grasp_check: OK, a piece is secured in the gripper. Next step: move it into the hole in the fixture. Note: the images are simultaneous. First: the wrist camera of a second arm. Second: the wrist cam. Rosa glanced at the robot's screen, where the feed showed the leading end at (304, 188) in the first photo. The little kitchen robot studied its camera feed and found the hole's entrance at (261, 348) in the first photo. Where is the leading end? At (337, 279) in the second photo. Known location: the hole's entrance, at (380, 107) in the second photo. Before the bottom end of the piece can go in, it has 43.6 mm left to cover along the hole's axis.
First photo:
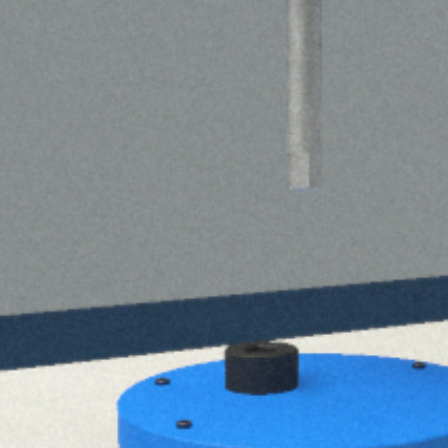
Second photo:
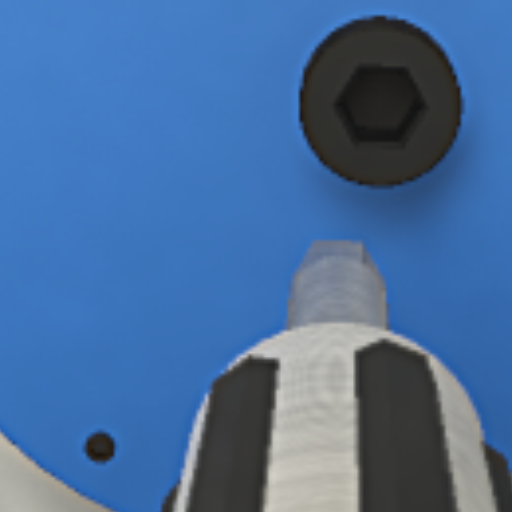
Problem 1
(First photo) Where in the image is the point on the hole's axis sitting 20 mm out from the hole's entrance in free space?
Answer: (260, 275)
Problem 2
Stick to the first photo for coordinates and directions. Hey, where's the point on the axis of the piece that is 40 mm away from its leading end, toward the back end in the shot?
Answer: (303, 35)
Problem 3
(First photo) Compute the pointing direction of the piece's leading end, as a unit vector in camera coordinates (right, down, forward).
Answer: [-0.01, 0.99, 0.17]
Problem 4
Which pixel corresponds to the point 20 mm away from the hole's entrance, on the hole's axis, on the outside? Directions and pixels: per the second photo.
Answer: (384, 134)
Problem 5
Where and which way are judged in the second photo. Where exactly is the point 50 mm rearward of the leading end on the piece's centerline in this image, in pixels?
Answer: (337, 436)
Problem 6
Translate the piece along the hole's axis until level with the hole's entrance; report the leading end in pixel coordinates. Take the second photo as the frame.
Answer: (337, 194)
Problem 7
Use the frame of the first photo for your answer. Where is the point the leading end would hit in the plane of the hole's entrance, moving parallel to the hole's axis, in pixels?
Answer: (305, 349)
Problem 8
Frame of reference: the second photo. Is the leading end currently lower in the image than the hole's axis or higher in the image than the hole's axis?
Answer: Lower
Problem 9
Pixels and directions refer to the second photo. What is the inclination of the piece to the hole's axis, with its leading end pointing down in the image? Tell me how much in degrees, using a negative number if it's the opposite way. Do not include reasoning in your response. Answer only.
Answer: 0
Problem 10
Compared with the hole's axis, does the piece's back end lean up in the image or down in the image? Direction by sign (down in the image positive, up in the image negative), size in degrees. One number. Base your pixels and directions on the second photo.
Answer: 0
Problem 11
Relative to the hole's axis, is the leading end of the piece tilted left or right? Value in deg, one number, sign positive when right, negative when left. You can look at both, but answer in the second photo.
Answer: 0
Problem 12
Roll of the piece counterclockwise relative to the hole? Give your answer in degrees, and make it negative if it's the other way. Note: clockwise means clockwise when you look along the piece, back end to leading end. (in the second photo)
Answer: 2
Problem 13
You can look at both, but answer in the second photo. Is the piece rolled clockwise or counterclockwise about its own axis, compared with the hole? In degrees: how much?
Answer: Counterclockwise, 2 degrees
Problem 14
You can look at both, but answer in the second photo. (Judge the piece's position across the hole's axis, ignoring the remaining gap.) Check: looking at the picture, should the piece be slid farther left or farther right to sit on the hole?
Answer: Farther right
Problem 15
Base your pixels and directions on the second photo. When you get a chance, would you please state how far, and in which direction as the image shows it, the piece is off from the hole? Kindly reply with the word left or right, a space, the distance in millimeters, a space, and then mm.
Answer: left 5.3 mm
